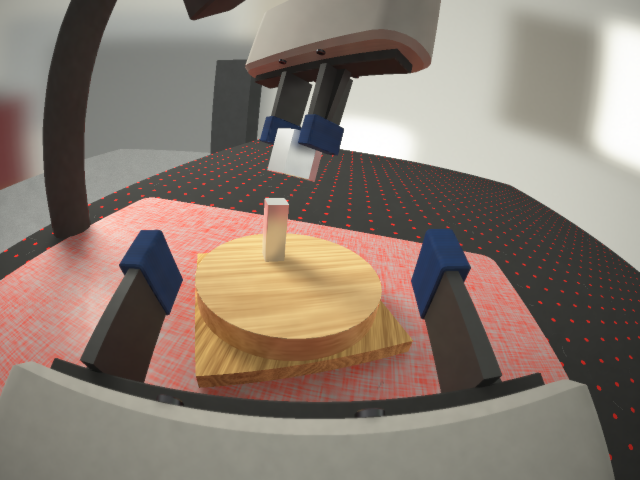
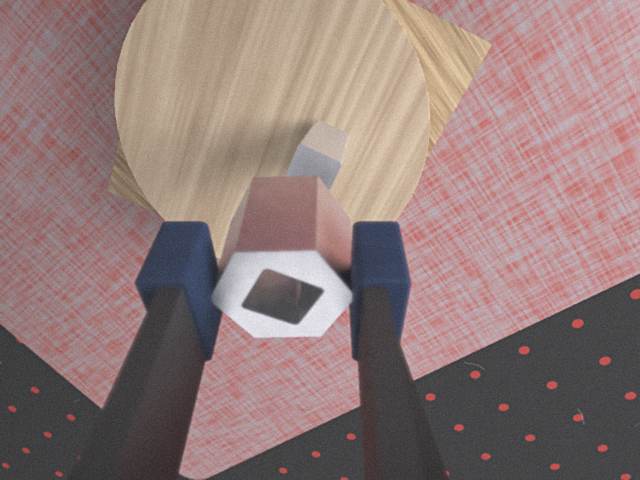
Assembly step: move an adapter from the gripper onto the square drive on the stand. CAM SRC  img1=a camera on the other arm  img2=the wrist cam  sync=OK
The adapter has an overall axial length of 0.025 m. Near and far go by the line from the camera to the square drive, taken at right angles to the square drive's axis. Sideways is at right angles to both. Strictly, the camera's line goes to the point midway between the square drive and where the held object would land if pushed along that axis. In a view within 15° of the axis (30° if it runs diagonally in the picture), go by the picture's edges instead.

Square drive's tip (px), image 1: [276, 201]
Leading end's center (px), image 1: [291, 176]
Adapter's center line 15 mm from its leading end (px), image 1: [297, 151]
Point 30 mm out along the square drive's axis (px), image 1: [280, 151]
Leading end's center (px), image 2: [290, 219]
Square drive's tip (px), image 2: [311, 174]
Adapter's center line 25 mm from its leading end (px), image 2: [282, 297]
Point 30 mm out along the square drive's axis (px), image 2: [291, 215]
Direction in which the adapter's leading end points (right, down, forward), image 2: [0.00, -0.65, 0.76]
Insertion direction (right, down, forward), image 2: [0.10, -0.42, 0.90]
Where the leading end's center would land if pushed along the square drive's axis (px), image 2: [300, 197]
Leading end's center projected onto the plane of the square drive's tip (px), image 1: [289, 201]
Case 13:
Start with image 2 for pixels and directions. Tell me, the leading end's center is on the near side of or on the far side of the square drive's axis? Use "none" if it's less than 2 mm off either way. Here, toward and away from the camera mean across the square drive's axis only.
Far side
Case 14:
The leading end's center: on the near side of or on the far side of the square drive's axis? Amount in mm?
Far side, 7.6 mm
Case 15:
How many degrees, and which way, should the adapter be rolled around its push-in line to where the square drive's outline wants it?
5° counterclockwise.
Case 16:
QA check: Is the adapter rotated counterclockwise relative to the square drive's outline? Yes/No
No
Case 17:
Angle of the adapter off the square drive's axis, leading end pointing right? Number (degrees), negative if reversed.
-12
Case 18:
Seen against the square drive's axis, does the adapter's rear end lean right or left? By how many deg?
Right, 12°
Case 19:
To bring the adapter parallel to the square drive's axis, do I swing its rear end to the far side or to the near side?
Near side
